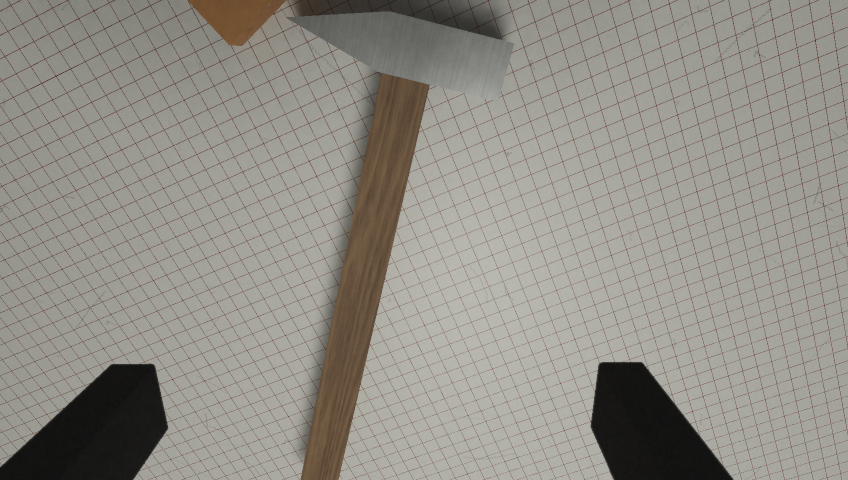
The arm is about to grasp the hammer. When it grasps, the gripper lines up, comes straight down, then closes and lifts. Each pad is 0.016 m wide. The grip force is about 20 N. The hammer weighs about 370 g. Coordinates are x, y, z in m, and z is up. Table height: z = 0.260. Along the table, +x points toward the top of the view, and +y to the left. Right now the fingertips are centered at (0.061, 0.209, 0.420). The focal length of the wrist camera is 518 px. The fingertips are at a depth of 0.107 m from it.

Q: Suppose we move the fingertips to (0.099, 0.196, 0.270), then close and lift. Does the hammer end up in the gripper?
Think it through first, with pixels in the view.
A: Open fingertips: (332, 120) and (529, 119)
Their height above the table: 0.010 m
Way in: clear.
The fingers overlap it by 0.007 m from their tips.
Width at the pads: 0.021 m
Once gripped, the pads press on it head-on.
Weight: about 370 g
Center of mass: (409, 94), 0.013 m horizontally from the middle of where it's gripped
The pads can hold that.
Answer: Yes

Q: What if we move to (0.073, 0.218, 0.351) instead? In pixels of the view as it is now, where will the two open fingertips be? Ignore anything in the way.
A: (229, 232) and (504, 230)

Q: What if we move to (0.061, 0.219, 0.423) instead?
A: (102, 409) and (547, 408)

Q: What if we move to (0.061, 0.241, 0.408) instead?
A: (43, 364) and (433, 363)
